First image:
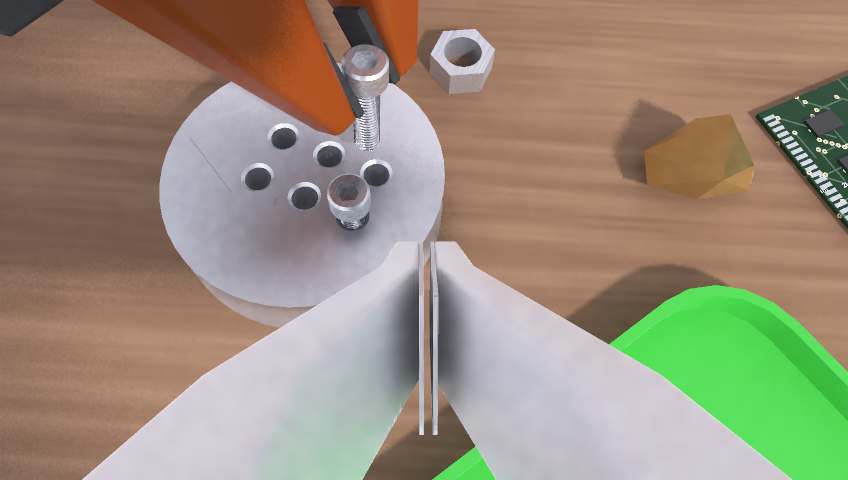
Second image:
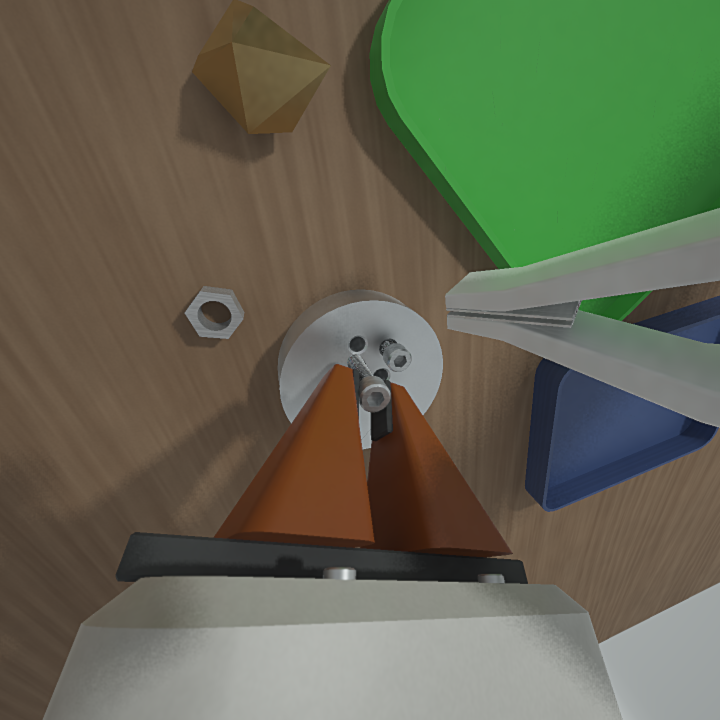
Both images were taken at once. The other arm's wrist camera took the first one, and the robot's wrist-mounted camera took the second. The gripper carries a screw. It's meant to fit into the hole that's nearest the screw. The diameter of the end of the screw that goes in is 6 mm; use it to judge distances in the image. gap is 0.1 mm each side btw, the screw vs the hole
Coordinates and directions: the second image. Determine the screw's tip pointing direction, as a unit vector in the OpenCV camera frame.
[-0.24, -0.39, 0.89]
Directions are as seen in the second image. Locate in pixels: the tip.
[354, 361]
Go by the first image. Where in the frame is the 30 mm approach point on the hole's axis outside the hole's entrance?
[369, 95]
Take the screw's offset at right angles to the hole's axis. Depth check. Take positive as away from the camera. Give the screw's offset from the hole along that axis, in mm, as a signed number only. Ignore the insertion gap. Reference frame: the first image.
+3.9
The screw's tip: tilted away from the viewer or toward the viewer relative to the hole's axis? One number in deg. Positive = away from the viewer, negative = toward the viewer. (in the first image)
-1.3
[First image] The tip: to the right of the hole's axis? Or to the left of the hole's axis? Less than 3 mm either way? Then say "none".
none
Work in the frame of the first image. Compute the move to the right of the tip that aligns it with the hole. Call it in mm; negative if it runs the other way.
1.4
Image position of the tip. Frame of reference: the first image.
[367, 141]
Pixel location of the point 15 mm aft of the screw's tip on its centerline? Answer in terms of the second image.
[365, 380]
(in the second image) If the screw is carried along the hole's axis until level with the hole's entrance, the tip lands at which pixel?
[349, 352]
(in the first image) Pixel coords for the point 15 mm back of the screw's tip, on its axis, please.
[366, 100]
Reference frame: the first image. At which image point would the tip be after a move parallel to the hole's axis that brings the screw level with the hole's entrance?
[369, 159]
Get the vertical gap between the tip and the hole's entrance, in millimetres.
8.1
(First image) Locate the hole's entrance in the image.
[376, 173]
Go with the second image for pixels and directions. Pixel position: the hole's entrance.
[357, 345]
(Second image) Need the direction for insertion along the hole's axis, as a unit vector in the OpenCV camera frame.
[-0.28, -0.42, 0.86]
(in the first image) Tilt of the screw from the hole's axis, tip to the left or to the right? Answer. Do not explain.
left
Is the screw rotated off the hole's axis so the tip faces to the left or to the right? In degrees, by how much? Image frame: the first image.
2.7 degrees left
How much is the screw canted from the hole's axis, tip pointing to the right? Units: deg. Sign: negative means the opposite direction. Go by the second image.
2.1
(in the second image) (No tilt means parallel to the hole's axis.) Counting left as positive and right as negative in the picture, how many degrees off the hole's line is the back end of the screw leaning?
2.1°
